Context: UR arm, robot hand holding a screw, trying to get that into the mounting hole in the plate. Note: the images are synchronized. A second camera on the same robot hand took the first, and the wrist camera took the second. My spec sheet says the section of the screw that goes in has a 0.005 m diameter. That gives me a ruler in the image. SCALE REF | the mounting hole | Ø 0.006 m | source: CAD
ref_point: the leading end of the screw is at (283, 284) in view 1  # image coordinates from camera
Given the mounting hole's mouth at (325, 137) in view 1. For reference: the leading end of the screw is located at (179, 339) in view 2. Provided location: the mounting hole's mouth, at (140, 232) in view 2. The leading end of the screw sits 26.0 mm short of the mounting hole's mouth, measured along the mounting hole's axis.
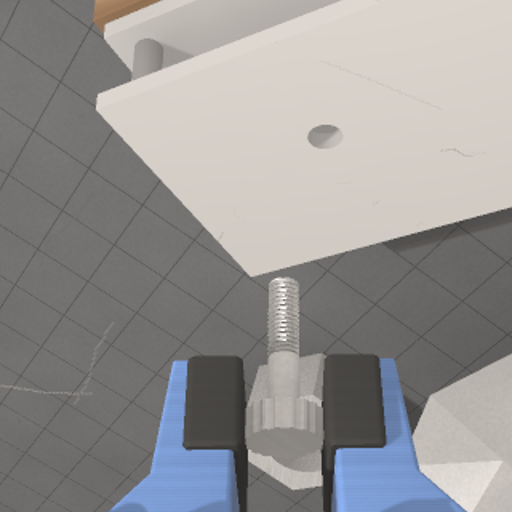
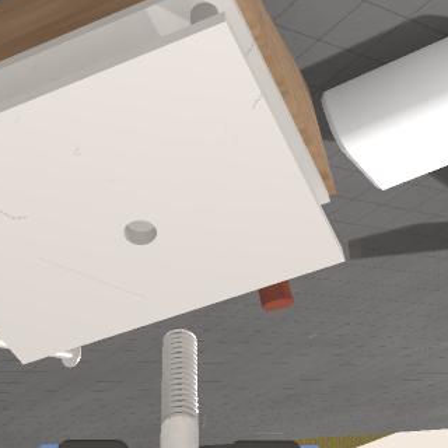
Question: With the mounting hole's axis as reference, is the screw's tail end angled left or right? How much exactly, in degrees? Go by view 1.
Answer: 0°
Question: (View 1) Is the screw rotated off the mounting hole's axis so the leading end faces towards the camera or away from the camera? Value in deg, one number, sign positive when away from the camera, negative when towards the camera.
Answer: 0
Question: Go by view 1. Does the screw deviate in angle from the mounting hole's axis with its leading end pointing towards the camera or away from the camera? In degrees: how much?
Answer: 0°
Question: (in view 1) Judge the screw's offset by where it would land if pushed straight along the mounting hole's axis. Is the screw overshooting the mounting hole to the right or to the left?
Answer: left
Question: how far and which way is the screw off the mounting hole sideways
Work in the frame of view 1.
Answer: 7.3 mm left
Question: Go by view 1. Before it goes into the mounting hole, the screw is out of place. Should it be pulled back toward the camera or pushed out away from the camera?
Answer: Pulled back
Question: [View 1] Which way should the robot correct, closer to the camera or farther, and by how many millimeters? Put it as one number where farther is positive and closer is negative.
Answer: -4.6 mm
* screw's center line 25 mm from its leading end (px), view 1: (284, 428)
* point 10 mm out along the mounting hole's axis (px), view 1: (326, 184)
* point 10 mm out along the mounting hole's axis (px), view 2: (137, 276)
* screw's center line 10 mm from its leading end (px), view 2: (179, 404)
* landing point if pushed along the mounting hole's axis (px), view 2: (180, 212)
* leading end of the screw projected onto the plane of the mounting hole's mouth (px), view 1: (282, 156)
